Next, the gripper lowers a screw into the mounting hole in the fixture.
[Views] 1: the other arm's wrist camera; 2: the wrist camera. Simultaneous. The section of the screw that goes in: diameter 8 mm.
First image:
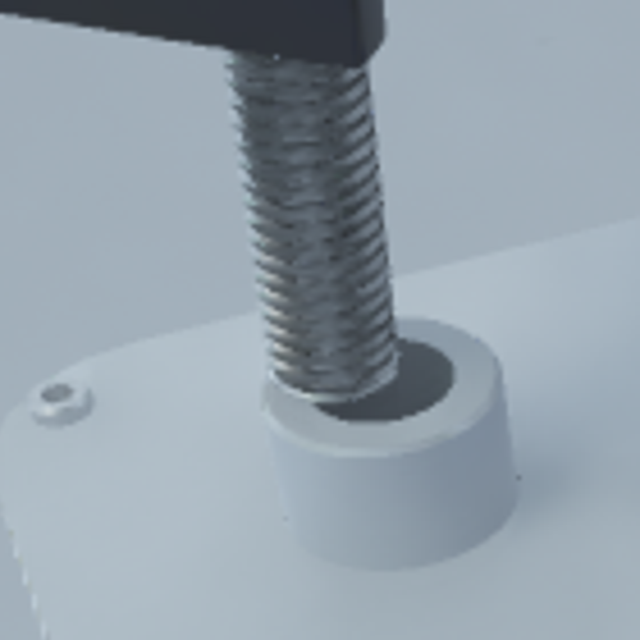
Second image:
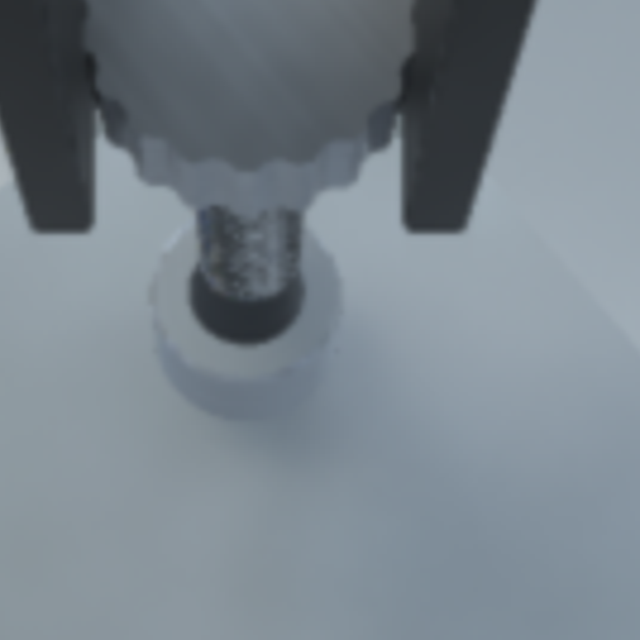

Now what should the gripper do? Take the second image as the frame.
Swing the screw's top 4° farther from the camera, pivoting on its tip. Move the screw 0.0030 m closer to the camera. Then slide it straight in.
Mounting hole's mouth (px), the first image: [381, 380]
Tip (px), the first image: [334, 368]
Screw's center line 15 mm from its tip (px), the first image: [308, 156]
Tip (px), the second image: [249, 253]
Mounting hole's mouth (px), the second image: [246, 291]
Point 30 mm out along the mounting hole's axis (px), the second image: [247, 104]
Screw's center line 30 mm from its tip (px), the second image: [249, 87]
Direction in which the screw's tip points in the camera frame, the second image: [0.00, 0.31, 0.95]
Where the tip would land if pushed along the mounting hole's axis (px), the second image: [249, 255]
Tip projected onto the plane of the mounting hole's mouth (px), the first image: [335, 373]

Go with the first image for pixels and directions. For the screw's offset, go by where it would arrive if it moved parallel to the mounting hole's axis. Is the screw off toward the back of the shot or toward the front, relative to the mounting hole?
Toward the back

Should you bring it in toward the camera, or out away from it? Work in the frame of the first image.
In toward the camera
